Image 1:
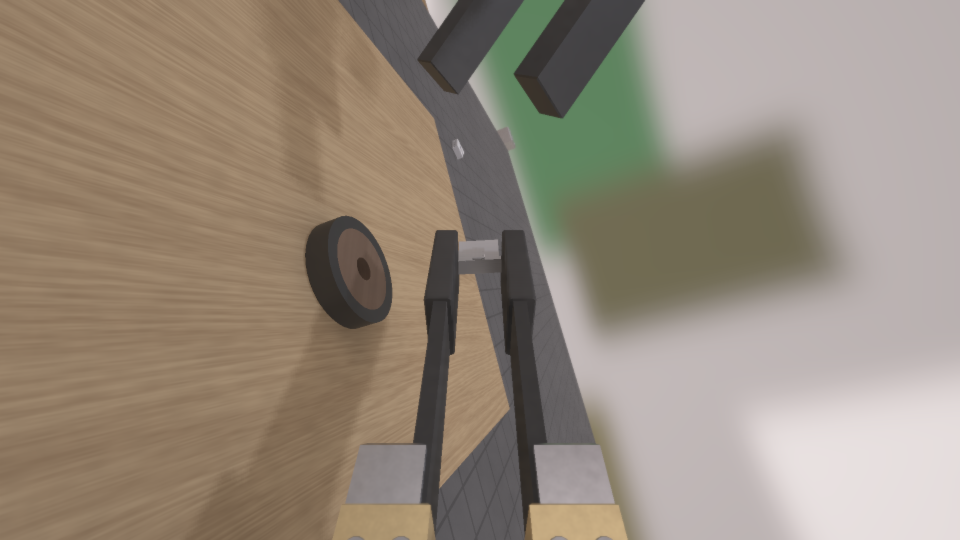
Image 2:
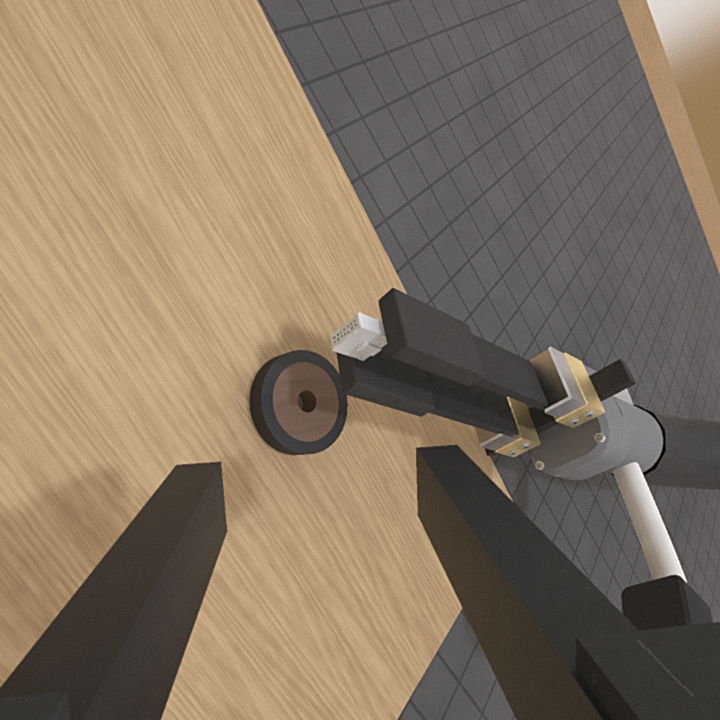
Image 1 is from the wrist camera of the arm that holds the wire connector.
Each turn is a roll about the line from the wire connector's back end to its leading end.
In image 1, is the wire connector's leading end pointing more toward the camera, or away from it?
away
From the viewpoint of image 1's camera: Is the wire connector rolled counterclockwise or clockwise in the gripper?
counterclockwise
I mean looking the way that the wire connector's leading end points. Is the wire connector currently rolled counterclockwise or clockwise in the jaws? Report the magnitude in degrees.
counterclockwise, 3 deg
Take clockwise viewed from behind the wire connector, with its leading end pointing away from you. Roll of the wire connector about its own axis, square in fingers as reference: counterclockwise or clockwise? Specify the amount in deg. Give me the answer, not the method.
counterclockwise, 3 deg
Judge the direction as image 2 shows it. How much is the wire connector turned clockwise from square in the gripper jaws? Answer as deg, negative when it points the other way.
3
